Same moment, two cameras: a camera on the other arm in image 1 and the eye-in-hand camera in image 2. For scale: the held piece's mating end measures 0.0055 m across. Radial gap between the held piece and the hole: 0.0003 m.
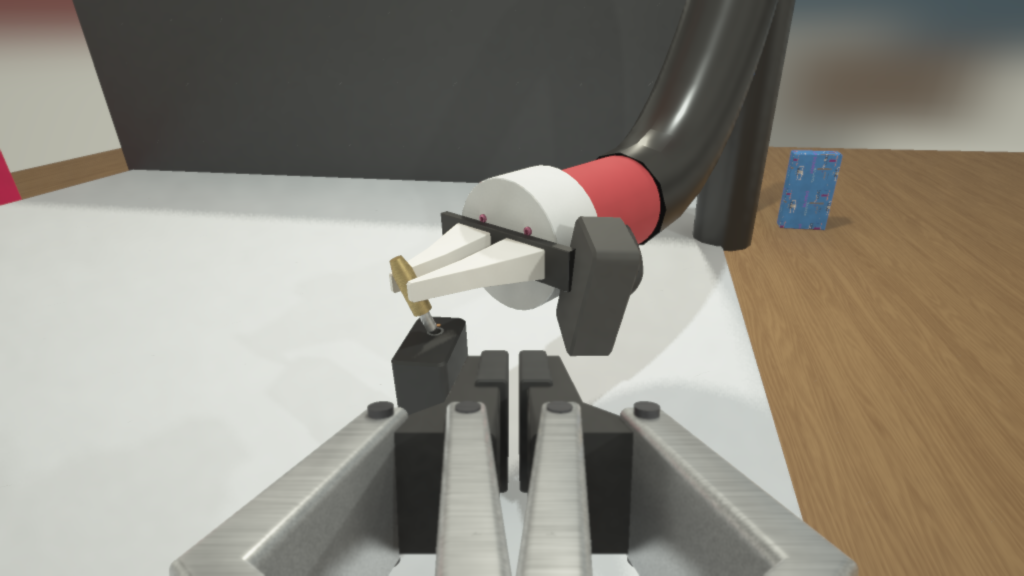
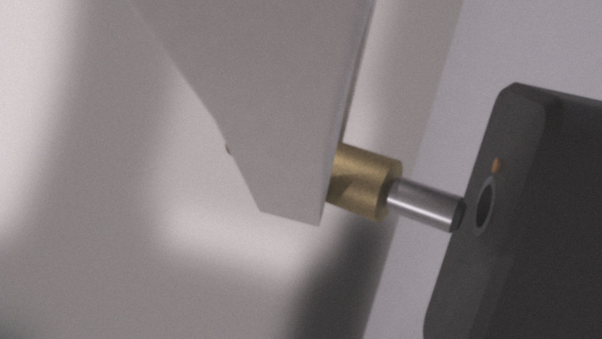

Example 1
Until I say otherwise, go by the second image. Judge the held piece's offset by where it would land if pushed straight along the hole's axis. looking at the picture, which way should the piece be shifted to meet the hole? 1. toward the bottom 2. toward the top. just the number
2
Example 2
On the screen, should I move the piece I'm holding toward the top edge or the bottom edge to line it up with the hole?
top
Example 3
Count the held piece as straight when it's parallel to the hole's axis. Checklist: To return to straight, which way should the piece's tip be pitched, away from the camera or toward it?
The tip should be pitched 20° away from the camera.
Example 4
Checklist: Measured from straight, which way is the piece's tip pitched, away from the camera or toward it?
The tip is pitched 20° toward the camera.
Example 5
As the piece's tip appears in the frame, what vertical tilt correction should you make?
Tip tilted up
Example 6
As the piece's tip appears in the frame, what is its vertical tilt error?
Tip tilted down
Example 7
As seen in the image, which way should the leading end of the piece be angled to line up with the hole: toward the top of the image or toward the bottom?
top
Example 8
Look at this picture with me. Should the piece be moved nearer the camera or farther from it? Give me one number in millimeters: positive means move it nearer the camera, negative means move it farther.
+1.2 mm
